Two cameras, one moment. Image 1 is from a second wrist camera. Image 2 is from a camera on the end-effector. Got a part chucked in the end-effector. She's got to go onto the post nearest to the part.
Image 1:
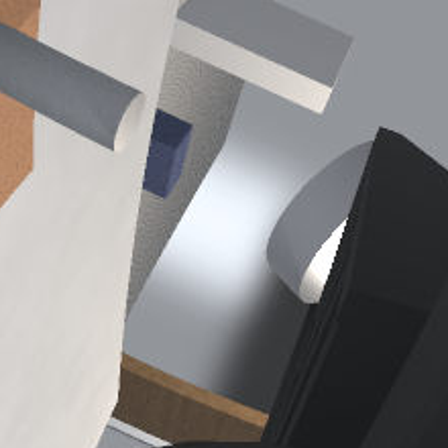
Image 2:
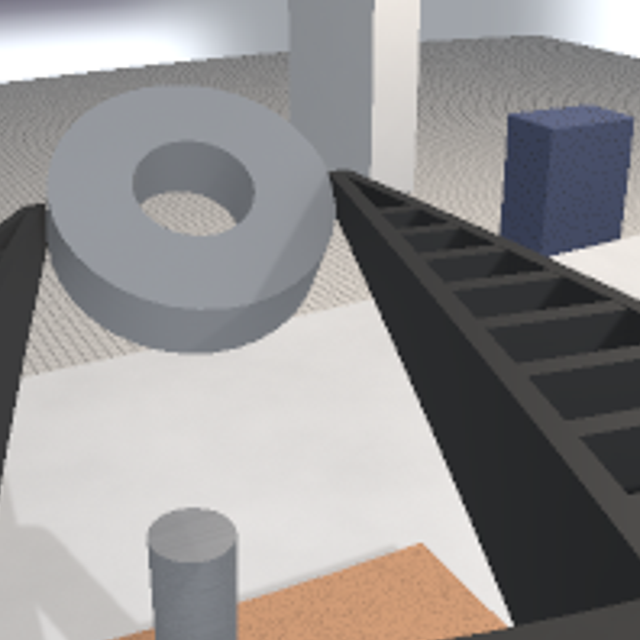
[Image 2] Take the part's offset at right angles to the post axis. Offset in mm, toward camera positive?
-6.8 mm
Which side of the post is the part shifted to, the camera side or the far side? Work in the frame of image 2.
The far side, 6.8 mm.
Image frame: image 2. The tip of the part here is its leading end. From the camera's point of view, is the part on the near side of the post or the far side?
The far side.
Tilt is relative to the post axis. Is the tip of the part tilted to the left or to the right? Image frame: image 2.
The tip is tilted to the left.
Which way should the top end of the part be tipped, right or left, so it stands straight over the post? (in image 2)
It should be tipped left.
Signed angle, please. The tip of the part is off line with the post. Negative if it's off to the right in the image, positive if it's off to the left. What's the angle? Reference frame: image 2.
7.9°
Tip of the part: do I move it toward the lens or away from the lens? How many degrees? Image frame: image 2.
Toward the lens, 32.9°
